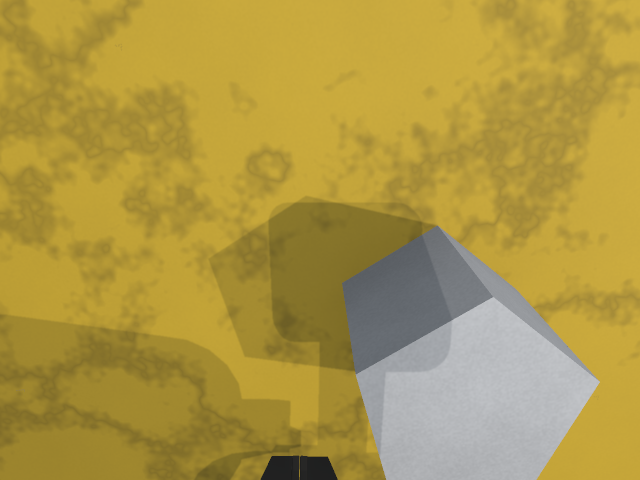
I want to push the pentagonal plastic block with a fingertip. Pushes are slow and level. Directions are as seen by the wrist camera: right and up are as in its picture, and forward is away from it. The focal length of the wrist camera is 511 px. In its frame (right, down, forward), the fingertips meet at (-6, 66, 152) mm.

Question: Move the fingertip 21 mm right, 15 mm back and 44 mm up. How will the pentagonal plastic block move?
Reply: It slides, and turns clockwise by about 30° (seen from above).

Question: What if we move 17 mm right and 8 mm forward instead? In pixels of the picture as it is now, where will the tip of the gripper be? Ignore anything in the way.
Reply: (354, 451)
